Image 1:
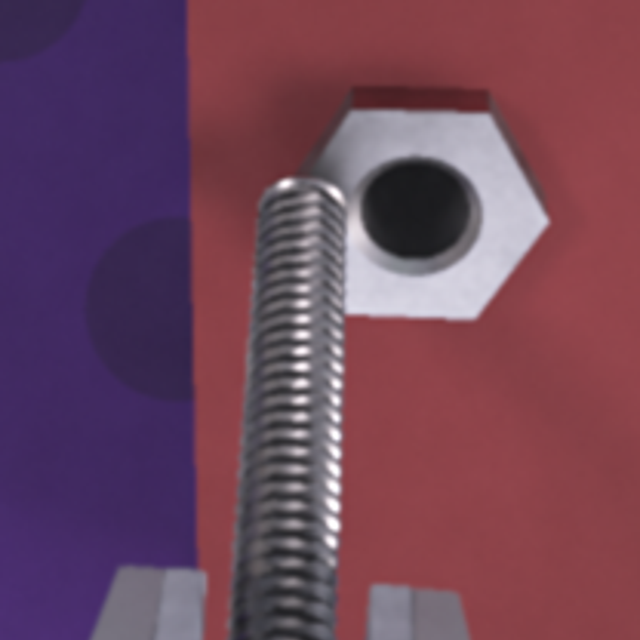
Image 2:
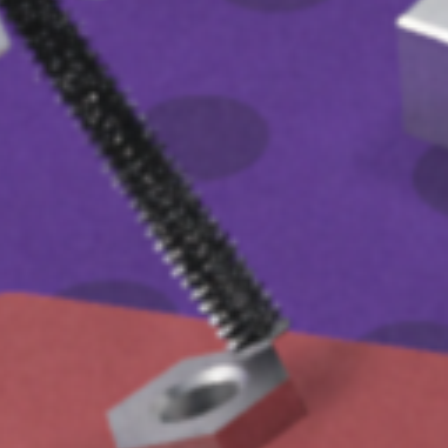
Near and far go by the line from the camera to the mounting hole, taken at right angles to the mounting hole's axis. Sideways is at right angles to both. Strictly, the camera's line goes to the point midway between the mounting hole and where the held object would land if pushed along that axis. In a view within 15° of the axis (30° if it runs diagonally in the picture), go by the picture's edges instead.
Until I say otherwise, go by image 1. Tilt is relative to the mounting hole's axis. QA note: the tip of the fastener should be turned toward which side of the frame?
Right

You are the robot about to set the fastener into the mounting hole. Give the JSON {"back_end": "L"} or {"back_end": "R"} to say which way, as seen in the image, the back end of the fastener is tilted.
{"back_end": "R"}

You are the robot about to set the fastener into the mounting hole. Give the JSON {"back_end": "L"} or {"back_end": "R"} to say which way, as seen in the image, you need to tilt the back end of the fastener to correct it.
{"back_end": "L"}

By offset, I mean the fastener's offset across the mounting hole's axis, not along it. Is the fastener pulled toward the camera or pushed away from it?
pulled

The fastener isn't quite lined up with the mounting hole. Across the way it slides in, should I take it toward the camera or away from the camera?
away

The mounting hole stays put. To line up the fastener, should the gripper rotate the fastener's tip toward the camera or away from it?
Rotate the tip 16° away from the camera.

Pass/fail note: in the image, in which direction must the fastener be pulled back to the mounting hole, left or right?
Right

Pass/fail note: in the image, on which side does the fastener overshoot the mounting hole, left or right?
Left
